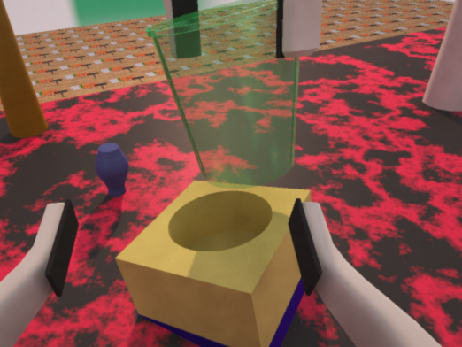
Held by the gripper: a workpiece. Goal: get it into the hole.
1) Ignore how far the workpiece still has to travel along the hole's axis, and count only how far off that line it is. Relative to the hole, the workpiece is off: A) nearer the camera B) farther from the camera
B
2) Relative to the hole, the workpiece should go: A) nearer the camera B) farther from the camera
A
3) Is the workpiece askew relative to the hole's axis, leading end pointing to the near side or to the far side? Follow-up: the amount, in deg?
0 degrees
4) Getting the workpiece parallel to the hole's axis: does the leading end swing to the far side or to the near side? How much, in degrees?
0 degrees
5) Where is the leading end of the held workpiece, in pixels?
(246,165)
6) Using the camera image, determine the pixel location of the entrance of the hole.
(218,217)
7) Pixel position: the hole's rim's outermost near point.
(222,250)
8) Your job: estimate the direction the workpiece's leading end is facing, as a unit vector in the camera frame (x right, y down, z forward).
[0.22, 0.83, 0.51]
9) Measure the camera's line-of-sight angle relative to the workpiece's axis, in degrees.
64 degrees
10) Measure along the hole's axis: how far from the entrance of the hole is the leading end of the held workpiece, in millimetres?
18.7 mm
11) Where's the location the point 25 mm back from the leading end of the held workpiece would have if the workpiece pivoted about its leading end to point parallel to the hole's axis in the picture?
(238,112)
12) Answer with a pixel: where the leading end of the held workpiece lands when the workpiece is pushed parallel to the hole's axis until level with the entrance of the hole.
(252,200)
